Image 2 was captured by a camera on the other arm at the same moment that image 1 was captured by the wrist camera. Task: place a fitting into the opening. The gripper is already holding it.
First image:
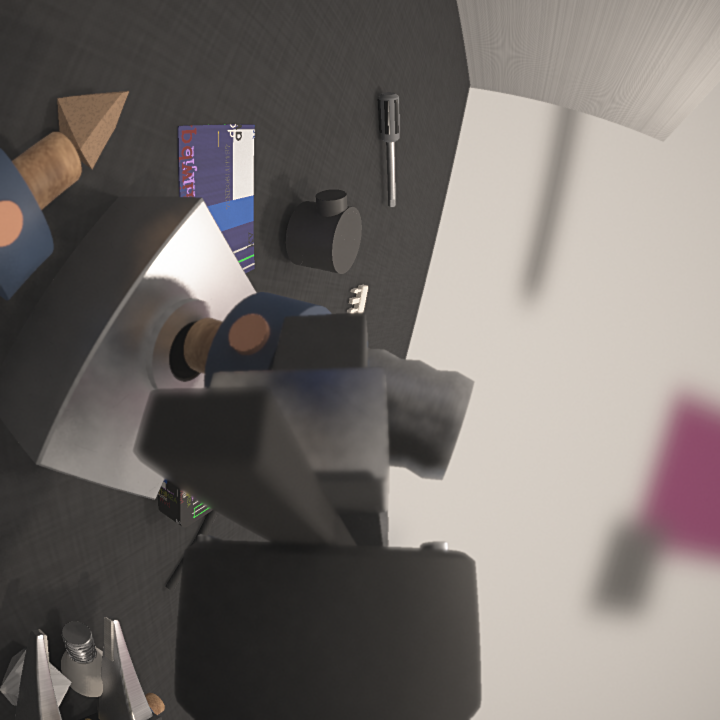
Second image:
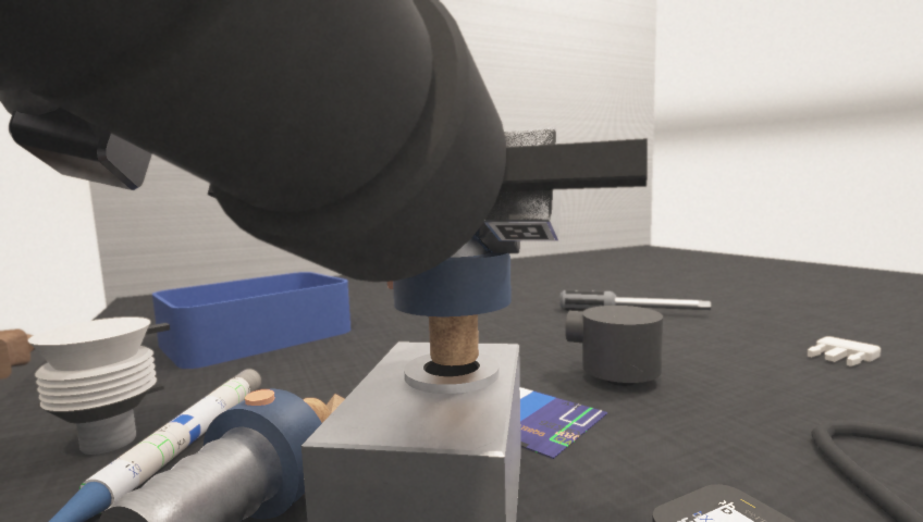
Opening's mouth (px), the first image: [191, 351]
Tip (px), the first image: [202, 343]
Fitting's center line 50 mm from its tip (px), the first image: [339, 391]
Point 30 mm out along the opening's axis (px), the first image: [265, 379]
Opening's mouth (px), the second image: [451, 366]
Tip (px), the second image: [454, 357]
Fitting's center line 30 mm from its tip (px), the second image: [451, 276]
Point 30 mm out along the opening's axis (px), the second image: [448, 283]
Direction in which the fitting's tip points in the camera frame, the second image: [0.03, 0.99, 0.14]
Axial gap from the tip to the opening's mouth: 2 mm
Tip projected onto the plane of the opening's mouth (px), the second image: [454, 362]
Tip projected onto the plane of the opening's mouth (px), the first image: [198, 342]
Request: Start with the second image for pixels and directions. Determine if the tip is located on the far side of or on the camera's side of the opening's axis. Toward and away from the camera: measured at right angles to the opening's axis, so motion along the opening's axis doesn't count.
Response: Far side
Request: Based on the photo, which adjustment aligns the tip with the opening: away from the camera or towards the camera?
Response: Towards
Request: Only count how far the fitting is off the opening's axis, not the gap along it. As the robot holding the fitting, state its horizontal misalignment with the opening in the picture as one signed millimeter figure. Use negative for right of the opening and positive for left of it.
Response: -1 mm
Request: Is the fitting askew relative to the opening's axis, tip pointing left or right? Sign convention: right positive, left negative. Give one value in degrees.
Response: 0
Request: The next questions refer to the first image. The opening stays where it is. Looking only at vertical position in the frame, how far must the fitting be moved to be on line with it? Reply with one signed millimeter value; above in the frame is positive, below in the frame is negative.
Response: -4 mm
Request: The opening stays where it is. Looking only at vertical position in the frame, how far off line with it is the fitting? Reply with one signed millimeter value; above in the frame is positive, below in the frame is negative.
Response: +4 mm
